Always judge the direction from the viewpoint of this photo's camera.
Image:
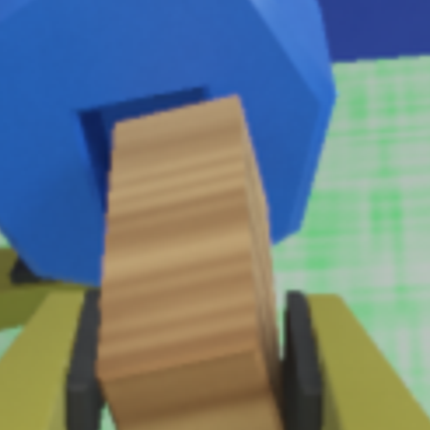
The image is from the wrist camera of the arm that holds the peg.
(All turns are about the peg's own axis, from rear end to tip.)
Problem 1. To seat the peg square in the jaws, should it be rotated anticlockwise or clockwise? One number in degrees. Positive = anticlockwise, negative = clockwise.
-14.8
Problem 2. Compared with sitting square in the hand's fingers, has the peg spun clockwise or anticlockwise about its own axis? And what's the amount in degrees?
anticlockwise, 14.8°
